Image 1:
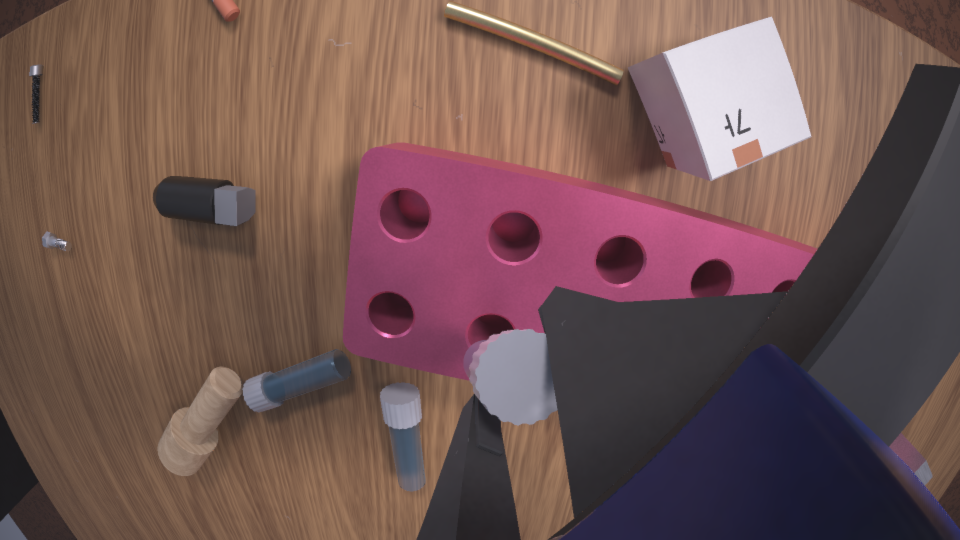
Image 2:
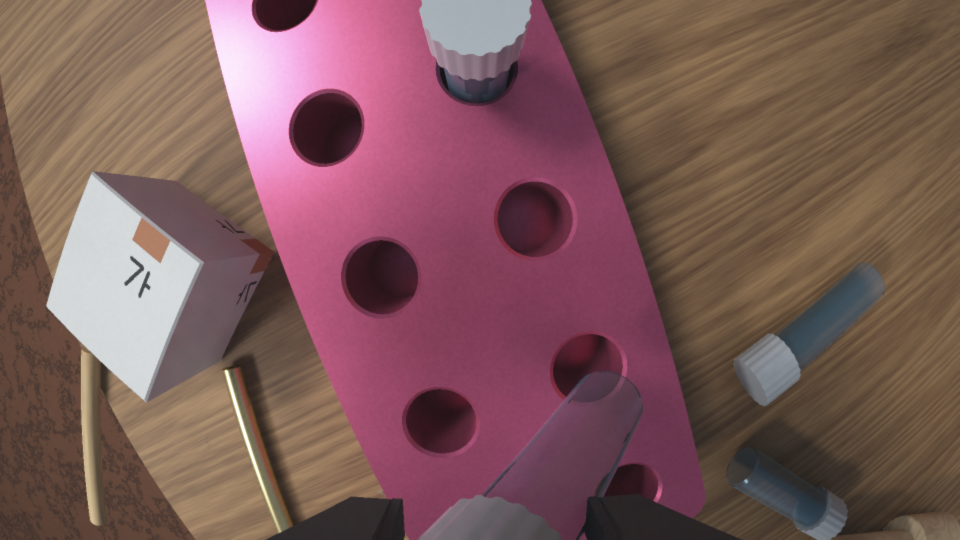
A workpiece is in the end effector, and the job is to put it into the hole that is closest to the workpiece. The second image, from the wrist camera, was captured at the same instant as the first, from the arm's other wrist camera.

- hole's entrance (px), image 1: [491, 336]
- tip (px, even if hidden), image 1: [485, 362]
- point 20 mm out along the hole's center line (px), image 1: [488, 368]
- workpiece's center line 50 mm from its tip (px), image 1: [517, 375]
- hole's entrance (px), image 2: [589, 370]
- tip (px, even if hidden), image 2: [608, 402]
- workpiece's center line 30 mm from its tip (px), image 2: [548, 494]
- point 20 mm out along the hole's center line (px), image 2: [612, 401]
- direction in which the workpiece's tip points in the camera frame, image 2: [0.49, -0.19, 0.85]
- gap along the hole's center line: 18.0 mm
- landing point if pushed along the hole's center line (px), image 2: [588, 374]
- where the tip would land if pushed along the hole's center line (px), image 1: [488, 335]
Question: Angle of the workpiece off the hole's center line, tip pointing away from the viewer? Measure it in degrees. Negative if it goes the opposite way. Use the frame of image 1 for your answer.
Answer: 29
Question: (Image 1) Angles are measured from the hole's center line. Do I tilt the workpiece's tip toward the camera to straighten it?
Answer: Yes.
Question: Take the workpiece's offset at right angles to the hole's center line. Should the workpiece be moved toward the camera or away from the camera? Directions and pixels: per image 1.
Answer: away from the camera
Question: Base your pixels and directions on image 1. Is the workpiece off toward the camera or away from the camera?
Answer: toward the camera
